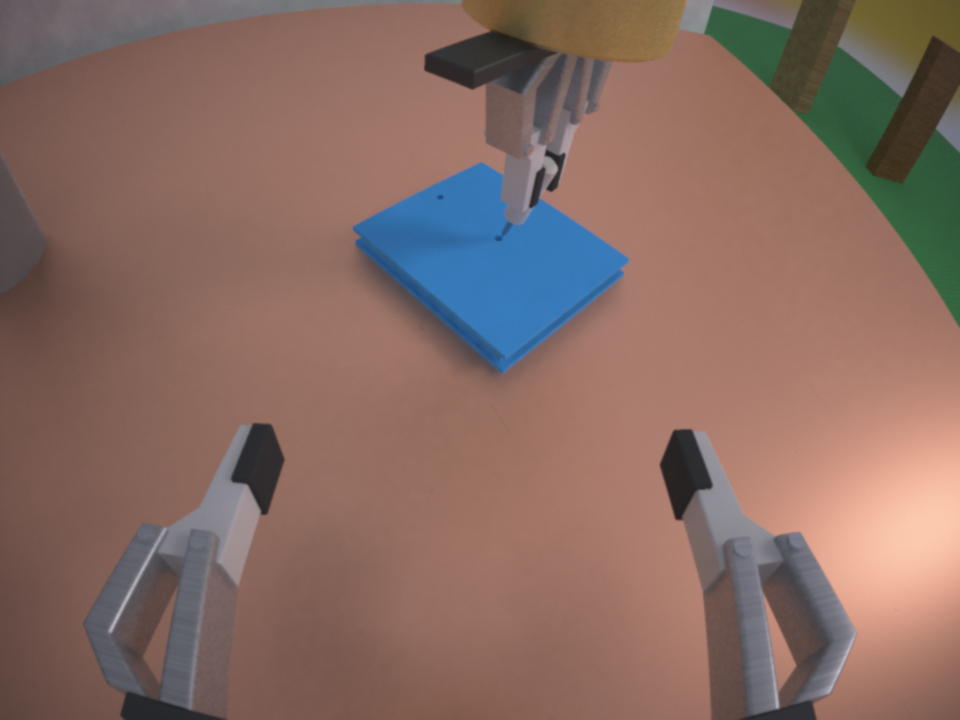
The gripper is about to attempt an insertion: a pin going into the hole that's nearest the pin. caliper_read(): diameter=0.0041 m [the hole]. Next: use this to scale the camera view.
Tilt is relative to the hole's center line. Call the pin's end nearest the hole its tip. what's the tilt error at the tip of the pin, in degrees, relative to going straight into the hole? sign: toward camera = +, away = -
-7.0°

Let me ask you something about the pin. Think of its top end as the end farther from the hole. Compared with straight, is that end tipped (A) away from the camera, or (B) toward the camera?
B

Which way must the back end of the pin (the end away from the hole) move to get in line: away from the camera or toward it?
Away from the camera

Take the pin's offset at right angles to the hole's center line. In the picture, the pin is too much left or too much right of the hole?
Too much right

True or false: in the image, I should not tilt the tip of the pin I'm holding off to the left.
True

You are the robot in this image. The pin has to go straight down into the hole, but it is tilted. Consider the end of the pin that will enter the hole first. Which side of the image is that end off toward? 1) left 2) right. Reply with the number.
1

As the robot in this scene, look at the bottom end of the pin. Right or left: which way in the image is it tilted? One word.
left
